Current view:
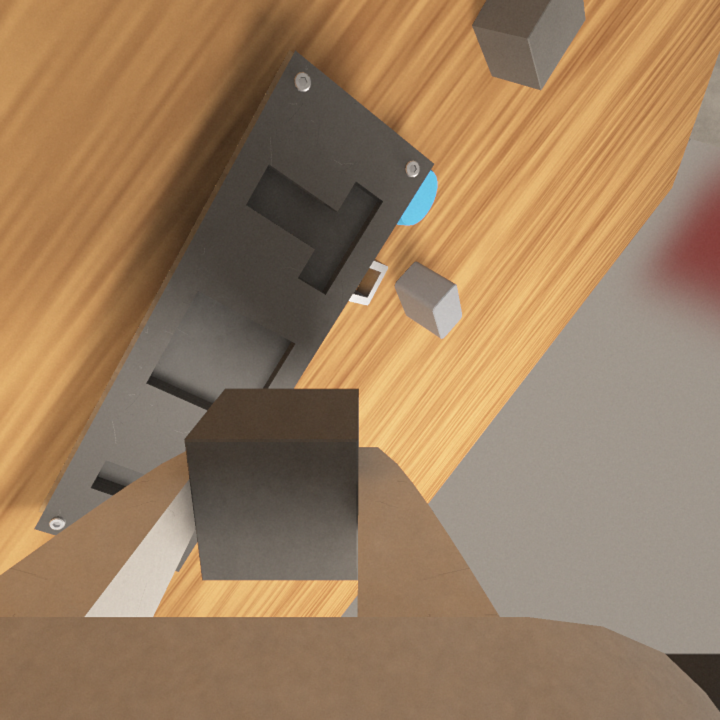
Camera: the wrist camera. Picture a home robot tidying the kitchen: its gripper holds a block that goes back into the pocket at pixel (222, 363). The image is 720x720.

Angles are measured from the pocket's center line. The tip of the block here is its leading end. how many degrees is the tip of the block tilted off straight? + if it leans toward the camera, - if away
-2°

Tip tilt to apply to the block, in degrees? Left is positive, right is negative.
+13°

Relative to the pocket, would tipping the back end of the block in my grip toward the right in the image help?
Yes

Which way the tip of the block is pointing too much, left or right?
It points too much to the right.

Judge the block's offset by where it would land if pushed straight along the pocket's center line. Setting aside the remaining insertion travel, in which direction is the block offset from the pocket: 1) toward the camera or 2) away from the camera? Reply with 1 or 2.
2

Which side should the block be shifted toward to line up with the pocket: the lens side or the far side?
the lens side

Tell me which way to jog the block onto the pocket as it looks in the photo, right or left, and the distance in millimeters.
Left, 19 millimeters

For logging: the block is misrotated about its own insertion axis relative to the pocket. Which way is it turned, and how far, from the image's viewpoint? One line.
counterclockwise 33 degrees

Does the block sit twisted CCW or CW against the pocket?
It sits twisted 33° CCW.

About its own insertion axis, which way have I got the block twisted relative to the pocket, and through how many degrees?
Counterclockwise, through 33 degrees.
